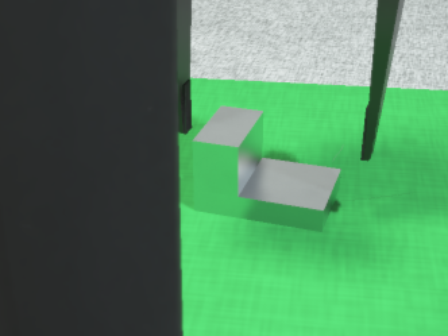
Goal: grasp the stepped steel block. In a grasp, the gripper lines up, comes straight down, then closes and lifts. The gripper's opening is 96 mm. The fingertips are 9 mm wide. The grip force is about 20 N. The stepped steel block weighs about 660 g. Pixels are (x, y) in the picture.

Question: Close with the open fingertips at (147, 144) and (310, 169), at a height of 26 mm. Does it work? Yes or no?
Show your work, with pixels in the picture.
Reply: Way in: clear.
The fingers overlap it by 17 mm from their tips.
Width at the pads: 25 mm
Once gripped, the pads press on it head-on.
Weight: about 660 g
Center of mass: (251, 172), 14 mm horizontally from the middle of where it's gripped
The pads can hold that.
Answer: Yes
